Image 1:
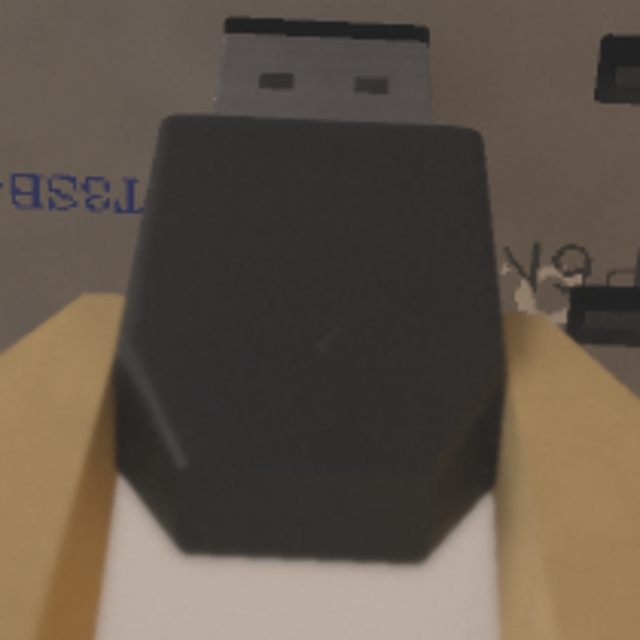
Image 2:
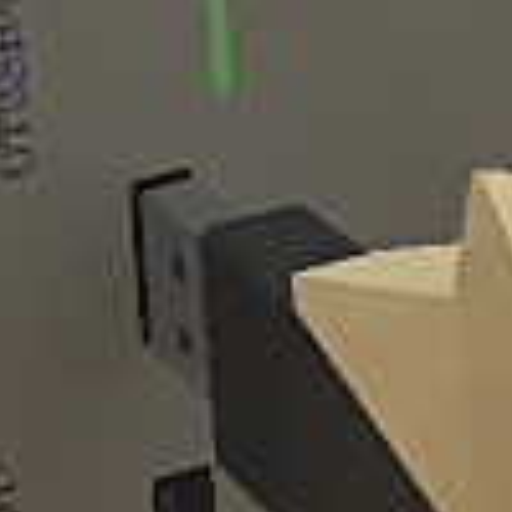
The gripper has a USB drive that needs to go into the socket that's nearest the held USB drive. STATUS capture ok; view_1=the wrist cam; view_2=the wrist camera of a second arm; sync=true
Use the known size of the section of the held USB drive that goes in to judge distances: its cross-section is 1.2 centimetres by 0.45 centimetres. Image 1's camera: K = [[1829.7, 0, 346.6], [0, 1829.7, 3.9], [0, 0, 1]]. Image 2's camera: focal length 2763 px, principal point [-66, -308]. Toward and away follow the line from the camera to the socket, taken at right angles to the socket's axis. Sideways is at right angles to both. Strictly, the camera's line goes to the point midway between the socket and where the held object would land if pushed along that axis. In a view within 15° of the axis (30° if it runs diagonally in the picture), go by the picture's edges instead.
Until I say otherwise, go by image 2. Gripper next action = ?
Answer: It's lined up and straight, so slide it straight in.
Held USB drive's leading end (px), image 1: [324, 69]
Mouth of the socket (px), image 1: [325, 56]
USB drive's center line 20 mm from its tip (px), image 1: [315, 266]
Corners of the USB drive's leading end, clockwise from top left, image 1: [223, 30], [429, 40], [423, 107], [222, 97]
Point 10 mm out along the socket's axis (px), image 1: [321, 143]
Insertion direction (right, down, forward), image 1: [0.01, -0.45, 0.89]
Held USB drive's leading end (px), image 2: [174, 264]
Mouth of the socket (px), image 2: [166, 256]
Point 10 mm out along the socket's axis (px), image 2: [233, 312]
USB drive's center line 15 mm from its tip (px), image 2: [279, 351]
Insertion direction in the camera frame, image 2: [-0.36, -0.18, 0.91]
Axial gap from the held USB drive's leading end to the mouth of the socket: 1.5 mm
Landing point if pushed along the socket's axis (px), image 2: [165, 256]
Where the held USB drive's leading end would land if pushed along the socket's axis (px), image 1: [325, 57]
